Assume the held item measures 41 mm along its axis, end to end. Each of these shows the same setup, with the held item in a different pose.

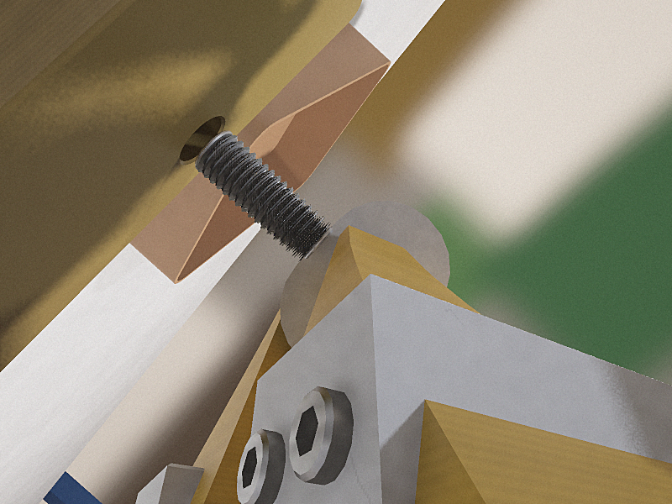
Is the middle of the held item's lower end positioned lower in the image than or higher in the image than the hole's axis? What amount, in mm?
higher, 0.1 mm

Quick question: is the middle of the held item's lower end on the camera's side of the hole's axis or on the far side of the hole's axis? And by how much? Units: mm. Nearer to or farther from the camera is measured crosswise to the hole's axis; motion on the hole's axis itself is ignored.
camera's side, 0.1 mm

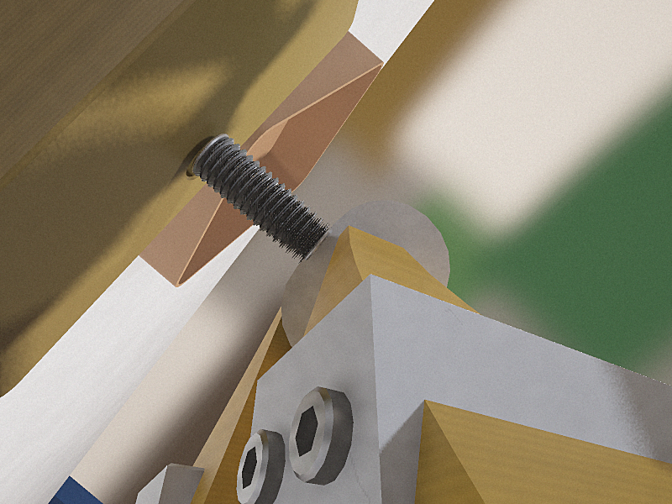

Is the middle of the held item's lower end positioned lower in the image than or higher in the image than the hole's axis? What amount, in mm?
higher, 0.7 mm

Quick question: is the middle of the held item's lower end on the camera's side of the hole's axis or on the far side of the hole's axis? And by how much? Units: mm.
camera's side, 4.3 mm

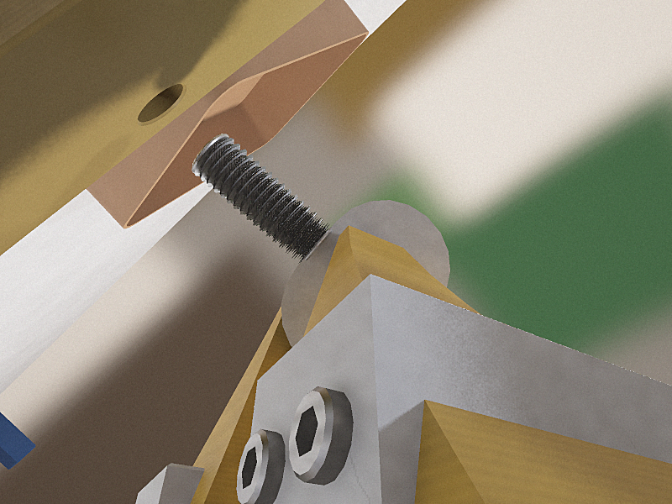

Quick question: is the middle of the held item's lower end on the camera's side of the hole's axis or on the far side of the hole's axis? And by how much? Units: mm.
camera's side, 4.0 mm

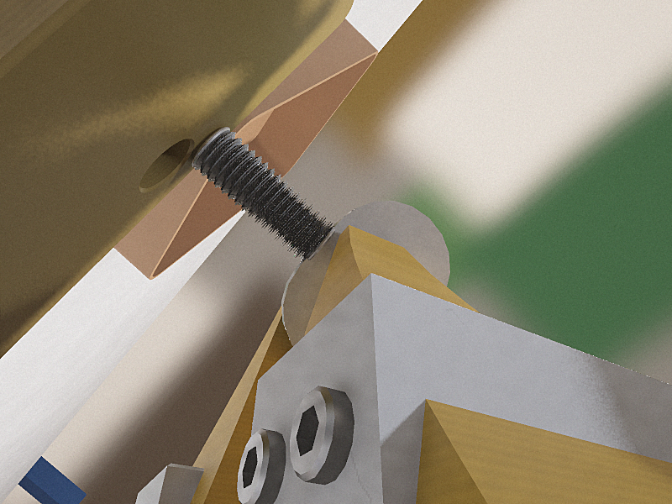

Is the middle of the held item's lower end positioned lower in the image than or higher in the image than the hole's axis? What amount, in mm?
higher, 5.9 mm

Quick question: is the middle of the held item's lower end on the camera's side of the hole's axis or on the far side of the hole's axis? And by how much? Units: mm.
far side, 6.2 mm

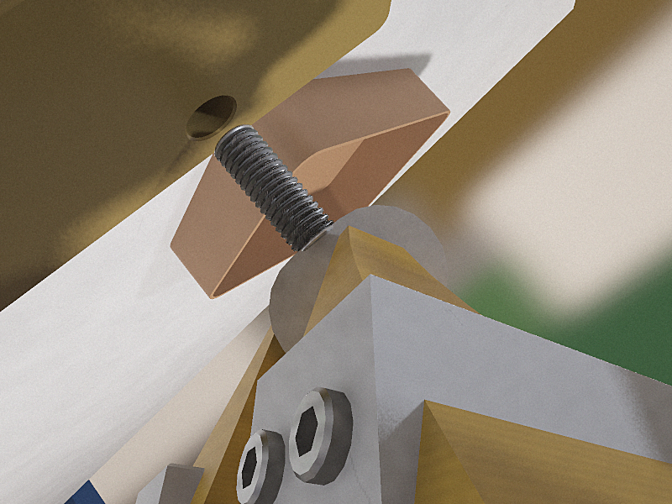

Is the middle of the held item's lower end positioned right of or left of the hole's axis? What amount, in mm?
right, 0.4 mm

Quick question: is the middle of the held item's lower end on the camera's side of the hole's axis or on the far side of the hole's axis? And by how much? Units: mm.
far side, 2.2 mm

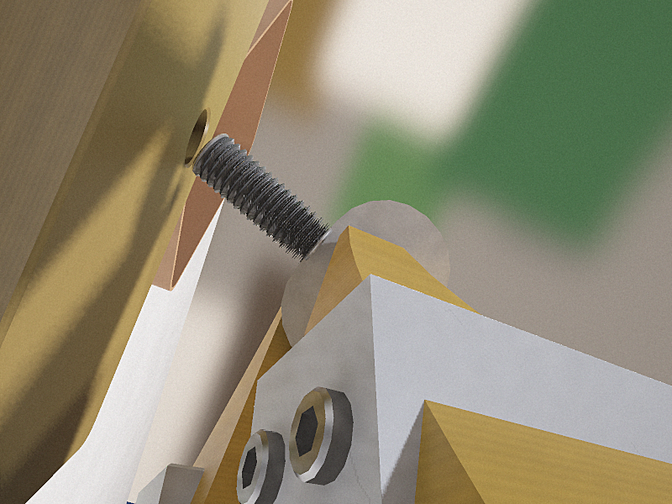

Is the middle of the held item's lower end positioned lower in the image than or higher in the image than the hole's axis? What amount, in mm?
lower, 1.4 mm
